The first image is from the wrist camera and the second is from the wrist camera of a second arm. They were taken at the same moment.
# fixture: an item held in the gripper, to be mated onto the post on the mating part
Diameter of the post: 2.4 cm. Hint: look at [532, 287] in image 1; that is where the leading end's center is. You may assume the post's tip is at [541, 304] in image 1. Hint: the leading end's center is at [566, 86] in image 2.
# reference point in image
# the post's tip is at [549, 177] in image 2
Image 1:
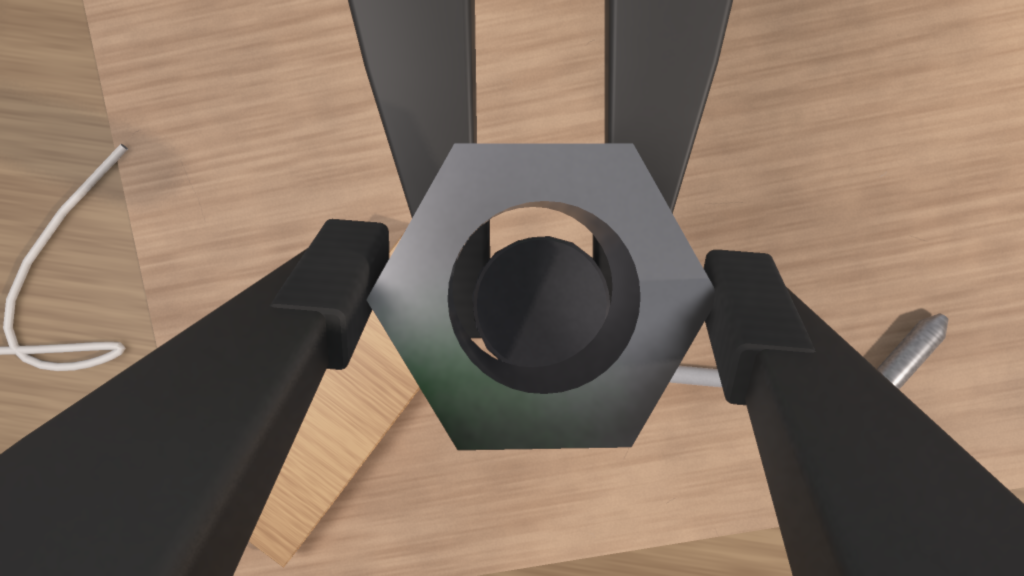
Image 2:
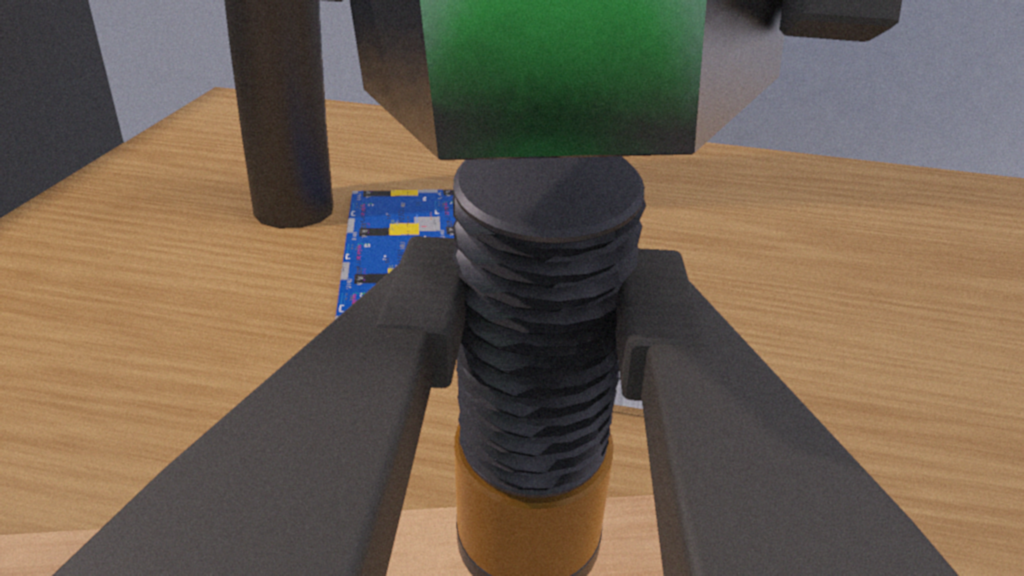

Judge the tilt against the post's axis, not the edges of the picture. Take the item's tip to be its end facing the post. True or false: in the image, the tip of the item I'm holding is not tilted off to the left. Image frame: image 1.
False
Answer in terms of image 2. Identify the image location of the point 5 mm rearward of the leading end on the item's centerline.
[565, 39]
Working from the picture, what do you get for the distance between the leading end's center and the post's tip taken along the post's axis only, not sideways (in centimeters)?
1.29
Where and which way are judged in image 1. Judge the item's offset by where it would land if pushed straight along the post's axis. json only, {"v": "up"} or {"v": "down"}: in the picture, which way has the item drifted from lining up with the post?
{"v": "up"}
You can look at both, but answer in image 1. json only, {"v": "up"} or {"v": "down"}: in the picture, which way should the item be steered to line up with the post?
{"v": "down"}
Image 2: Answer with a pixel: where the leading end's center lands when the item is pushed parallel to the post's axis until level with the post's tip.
[559, 188]
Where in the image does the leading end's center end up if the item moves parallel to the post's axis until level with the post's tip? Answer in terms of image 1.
[533, 290]
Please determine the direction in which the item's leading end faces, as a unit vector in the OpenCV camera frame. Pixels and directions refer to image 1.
[-0.05, -0.07, 1.00]
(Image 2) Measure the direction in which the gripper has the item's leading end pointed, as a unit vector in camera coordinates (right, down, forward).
[0.05, 0.84, 0.54]
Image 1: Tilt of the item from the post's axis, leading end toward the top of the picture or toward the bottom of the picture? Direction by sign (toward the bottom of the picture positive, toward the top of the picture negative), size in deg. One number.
-5.8
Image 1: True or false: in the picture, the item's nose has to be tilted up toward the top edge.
False
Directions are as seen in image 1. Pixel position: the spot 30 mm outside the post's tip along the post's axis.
[541, 301]
